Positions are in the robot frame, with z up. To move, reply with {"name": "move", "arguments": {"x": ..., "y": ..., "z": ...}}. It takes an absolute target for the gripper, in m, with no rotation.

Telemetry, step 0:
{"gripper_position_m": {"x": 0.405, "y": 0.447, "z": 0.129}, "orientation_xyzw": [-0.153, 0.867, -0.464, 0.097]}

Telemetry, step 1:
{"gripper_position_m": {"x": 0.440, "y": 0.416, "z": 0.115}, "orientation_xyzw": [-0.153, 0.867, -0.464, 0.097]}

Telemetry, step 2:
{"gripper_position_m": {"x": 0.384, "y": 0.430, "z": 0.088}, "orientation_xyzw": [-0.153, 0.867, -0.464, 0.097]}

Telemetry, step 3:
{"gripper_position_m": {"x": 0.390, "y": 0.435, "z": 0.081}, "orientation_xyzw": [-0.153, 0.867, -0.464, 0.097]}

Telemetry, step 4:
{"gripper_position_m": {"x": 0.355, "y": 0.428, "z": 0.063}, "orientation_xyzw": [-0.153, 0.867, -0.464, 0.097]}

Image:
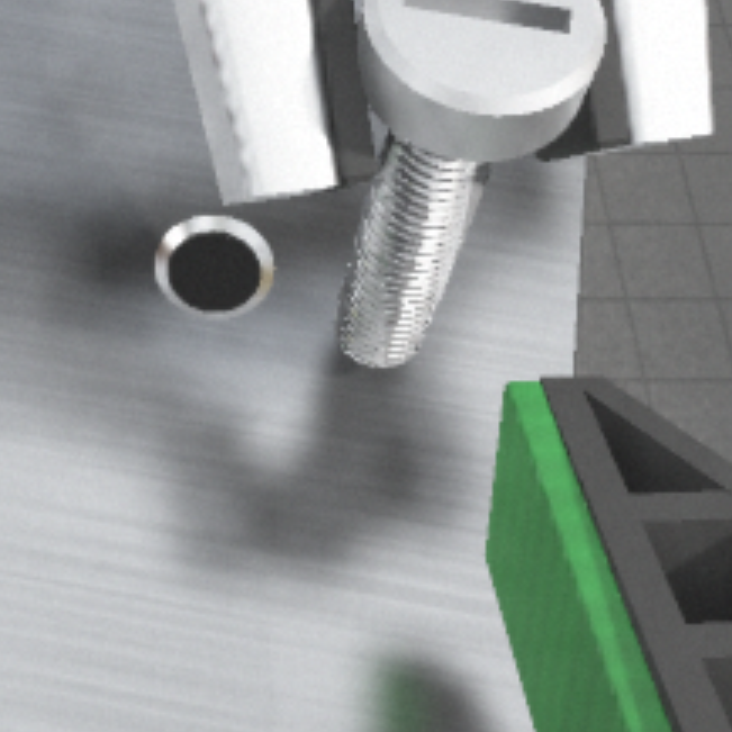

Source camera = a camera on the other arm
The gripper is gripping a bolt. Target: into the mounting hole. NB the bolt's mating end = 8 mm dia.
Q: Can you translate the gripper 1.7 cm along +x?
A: {"name": "move", "arguments": {"x": 0.372, "y": 0.428, "z": 0.063}}

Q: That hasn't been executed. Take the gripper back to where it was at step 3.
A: {"name": "move", "arguments": {"x": 0.390, "y": 0.435, "z": 0.081}}

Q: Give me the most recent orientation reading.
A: [-0.153, 0.867, -0.464, 0.097]
